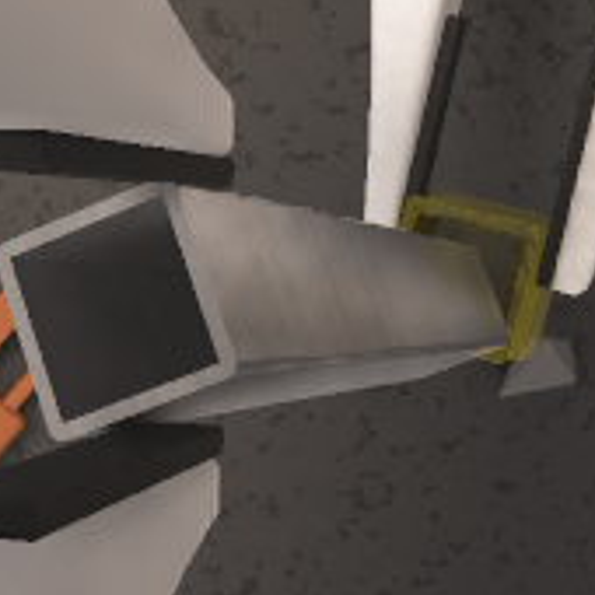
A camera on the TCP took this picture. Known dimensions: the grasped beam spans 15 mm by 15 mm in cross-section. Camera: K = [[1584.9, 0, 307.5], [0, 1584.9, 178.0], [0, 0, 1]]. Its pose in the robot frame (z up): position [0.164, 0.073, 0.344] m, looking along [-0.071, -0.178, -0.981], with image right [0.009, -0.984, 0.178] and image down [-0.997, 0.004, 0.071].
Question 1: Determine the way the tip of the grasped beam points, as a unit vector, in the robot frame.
[-0.15, -0.45, -0.88]
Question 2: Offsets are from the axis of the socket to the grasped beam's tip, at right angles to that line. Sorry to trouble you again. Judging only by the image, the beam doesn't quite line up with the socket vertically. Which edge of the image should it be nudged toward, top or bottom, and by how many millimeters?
Top, 4 mm
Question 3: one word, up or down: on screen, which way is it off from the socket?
down
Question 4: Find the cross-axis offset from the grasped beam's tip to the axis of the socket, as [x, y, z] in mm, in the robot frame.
[4.5, -0.9, -0.1]
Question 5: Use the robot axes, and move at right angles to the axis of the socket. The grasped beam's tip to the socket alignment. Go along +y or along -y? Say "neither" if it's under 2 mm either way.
neither
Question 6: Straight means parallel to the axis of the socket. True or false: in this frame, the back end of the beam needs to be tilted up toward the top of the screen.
False
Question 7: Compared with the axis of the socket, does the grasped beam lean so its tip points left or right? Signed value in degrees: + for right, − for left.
2
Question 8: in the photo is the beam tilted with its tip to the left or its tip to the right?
right
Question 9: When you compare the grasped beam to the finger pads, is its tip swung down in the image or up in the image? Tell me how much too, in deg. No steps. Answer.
3 degrees down
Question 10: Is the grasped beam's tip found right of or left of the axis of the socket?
left
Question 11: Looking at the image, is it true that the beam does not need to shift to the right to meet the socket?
No
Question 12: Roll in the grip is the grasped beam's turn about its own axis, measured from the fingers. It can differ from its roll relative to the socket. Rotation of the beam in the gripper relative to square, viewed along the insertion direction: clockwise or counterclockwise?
Counterclockwise
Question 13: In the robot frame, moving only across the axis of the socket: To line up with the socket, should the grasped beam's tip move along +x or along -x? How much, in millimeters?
4 mm +x
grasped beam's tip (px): (444, 311)
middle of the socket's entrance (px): (454, 279)
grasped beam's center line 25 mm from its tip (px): (404, 311)
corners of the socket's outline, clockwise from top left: (416, 213), (521, 240), (493, 346), (389, 317)
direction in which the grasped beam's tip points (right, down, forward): [0.29, 0.08, 0.95]
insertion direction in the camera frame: [0.25, 0.03, 0.97]
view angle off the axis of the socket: 9 degrees
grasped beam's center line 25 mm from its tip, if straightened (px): (411, 322)
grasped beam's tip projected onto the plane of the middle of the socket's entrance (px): (448, 310)
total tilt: 4 degrees
